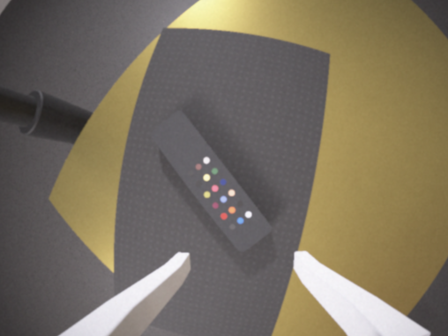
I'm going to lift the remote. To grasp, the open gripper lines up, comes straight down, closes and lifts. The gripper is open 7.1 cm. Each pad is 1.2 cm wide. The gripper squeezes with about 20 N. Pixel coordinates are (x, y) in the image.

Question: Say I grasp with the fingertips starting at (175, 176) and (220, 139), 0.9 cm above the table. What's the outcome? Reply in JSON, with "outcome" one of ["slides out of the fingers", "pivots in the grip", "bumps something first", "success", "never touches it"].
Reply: {"outcome": "success"}
